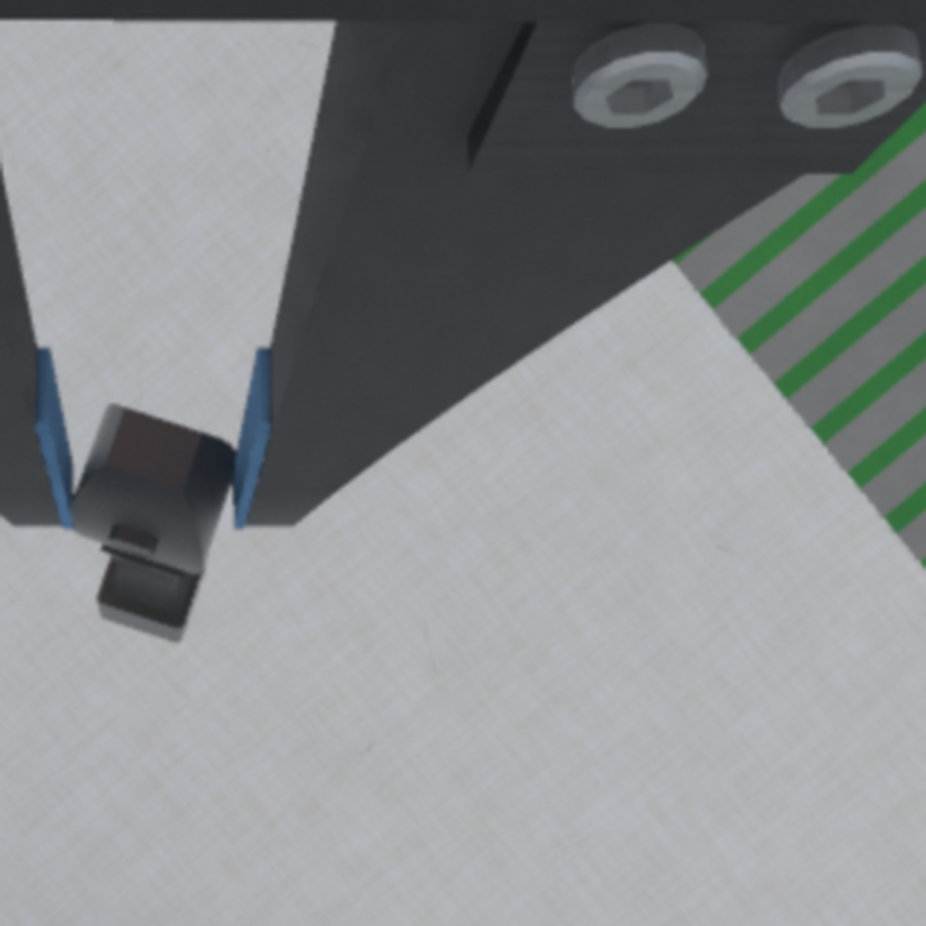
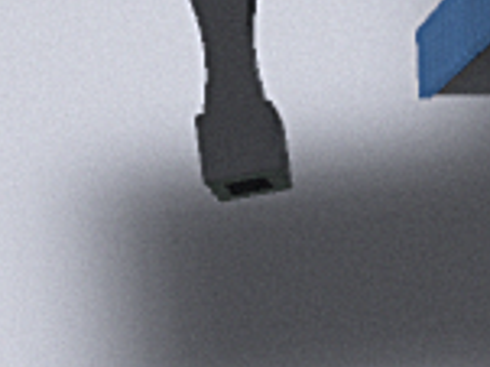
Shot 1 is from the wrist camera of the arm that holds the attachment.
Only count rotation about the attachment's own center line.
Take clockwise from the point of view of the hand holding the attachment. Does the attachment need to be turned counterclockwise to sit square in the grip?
yes
